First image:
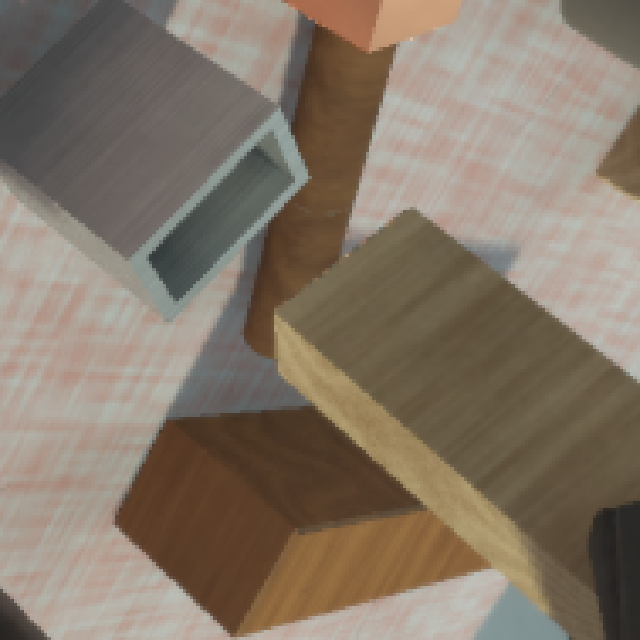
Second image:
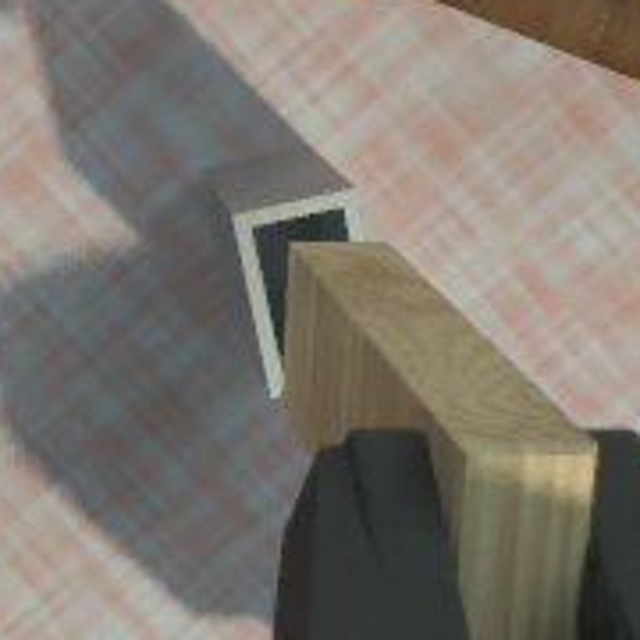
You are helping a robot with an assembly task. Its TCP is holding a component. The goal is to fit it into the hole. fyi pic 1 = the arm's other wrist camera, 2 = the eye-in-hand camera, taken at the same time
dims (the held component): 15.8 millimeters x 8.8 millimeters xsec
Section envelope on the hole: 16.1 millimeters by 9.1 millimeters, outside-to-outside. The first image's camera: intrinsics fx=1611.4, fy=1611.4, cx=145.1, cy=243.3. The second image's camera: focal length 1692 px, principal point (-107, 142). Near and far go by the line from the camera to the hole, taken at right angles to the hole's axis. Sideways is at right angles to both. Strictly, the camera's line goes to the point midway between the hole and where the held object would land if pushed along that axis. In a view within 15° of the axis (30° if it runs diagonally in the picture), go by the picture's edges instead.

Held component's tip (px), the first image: (340, 286)
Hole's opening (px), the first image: (223, 217)
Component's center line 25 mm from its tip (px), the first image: (566, 475)
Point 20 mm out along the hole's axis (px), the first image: (387, 340)
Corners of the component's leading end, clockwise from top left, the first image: (274, 308), (403, 210), (401, 265), (277, 361)
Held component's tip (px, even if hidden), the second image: (332, 324)
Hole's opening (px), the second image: (313, 294)
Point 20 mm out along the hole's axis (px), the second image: (358, 355)
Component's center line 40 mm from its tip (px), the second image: (481, 514)
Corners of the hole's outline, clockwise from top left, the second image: (251, 227), (343, 206), (374, 360), (283, 380)
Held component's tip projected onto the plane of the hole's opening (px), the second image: (303, 285)
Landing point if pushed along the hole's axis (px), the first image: (229, 204)

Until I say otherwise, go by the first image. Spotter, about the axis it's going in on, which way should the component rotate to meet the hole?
Counterclockwise

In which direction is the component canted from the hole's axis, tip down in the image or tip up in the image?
Up

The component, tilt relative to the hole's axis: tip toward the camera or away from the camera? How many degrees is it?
Toward, 1°

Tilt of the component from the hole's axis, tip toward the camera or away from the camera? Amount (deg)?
Toward, 1°

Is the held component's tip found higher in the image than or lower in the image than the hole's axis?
Higher

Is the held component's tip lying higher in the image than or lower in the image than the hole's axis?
Higher

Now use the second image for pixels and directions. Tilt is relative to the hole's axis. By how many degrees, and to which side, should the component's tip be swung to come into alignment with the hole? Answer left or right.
3 degrees, right

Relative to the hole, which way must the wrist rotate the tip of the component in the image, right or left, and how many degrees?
Right, 3 degrees
